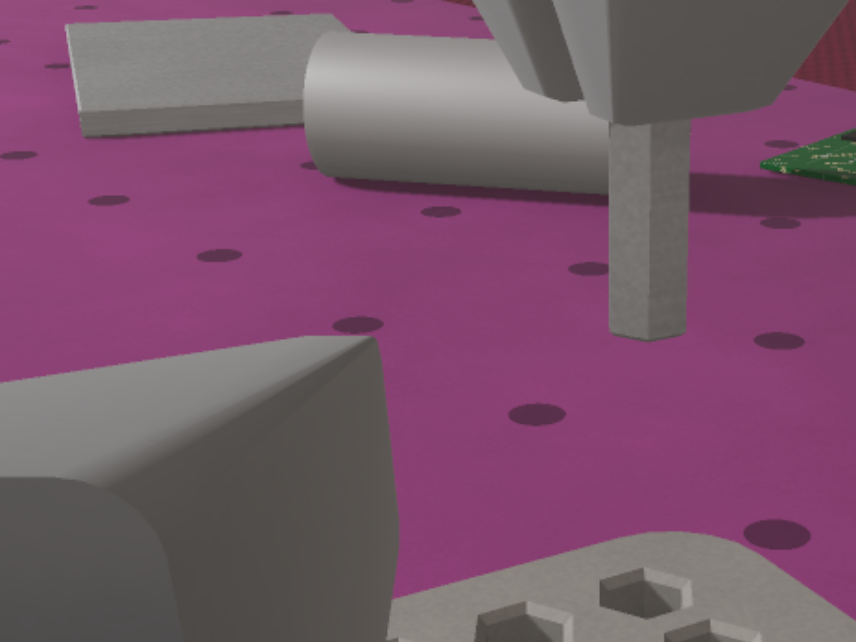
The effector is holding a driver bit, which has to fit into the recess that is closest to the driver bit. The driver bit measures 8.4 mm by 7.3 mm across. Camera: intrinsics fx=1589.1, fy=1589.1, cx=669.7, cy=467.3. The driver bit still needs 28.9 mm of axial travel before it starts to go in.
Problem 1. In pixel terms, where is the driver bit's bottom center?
(647,329)

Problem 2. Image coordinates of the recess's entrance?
(645,592)

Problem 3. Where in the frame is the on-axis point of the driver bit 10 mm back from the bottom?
(648,228)

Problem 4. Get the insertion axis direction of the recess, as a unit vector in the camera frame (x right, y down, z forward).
[-0.02, 0.91, 0.42]

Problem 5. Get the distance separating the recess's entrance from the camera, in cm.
16.5 cm

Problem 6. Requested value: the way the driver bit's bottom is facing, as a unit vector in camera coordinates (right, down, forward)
[-0.02, 0.91, 0.42]

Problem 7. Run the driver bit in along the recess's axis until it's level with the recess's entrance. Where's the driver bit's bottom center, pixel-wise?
(644,593)

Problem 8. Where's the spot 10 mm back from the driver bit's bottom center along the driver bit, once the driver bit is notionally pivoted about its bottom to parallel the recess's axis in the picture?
(648,228)

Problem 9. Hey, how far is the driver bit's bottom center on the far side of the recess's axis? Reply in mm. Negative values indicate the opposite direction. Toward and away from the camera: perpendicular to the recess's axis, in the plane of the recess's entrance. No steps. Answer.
-0.1

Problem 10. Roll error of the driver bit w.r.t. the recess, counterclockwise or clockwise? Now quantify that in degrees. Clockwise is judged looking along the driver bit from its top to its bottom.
0°

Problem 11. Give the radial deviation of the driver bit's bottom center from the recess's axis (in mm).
0.2
